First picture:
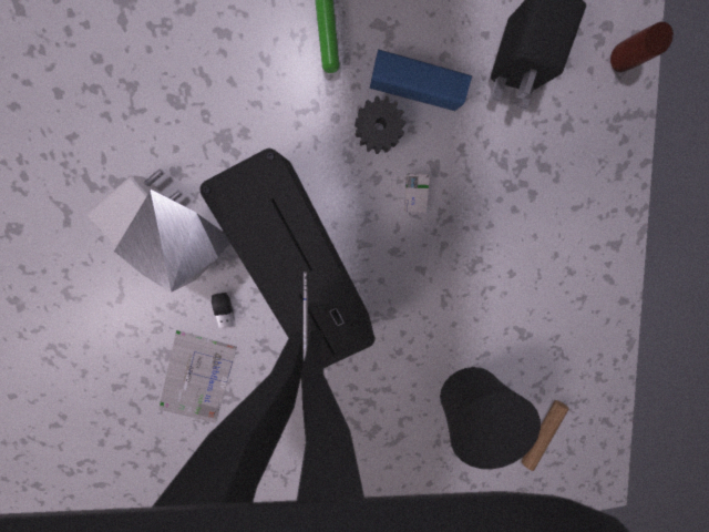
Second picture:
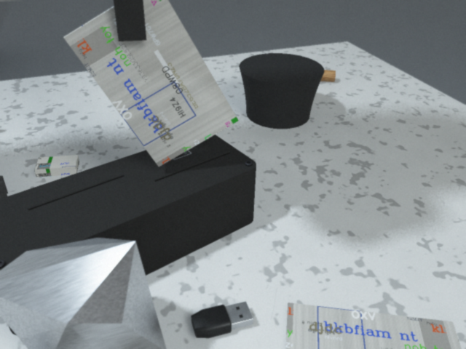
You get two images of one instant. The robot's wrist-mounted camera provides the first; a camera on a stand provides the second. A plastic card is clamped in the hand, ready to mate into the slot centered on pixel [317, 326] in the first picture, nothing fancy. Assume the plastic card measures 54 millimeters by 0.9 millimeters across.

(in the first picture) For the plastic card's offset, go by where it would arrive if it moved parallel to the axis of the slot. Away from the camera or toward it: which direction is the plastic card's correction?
Toward the camera.

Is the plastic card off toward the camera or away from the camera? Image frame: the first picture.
away from the camera

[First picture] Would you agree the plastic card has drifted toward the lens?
No

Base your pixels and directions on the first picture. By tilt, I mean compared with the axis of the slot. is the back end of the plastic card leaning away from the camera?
no

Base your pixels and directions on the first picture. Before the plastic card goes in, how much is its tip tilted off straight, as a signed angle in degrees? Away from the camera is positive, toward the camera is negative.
+29°

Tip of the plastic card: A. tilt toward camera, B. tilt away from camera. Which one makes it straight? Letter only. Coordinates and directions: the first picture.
A

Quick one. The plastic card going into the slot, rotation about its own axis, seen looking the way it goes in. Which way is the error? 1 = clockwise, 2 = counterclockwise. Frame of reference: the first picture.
1

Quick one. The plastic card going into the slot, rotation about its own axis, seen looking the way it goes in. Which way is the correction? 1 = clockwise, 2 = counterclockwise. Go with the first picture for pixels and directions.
2

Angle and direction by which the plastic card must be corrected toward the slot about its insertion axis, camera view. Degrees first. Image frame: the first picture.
26° counterclockwise

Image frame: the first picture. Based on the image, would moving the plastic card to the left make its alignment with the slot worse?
Yes
